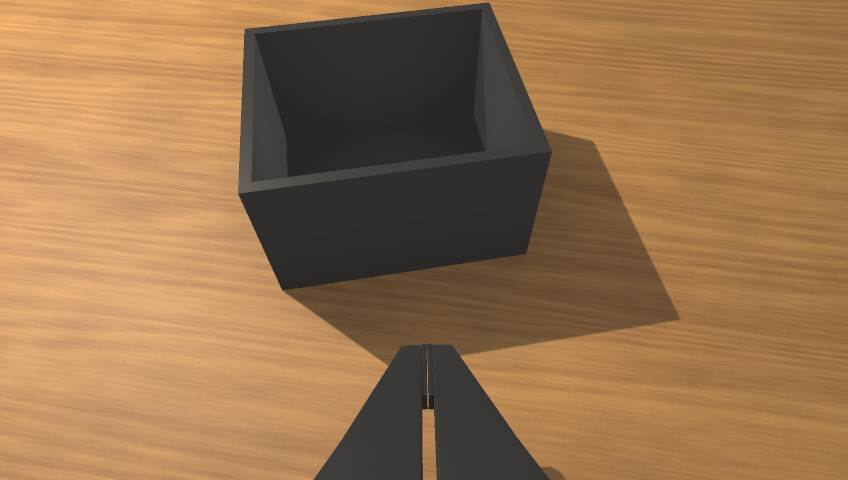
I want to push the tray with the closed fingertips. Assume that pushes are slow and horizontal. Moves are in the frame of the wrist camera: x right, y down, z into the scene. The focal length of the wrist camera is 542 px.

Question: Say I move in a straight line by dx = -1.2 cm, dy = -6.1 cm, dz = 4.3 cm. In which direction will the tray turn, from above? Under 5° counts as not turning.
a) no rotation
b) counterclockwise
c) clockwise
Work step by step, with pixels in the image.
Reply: The push goes from (426, 350) to (393, 160).
In the image, it goes mostly up.
The center of mass is at (388, 153). Projected to the push's height, it's at (386, 125).
The push's line passes through the center of mass.
Pushing up, through the center of mass, slides it with almost no turn.
Answer: a
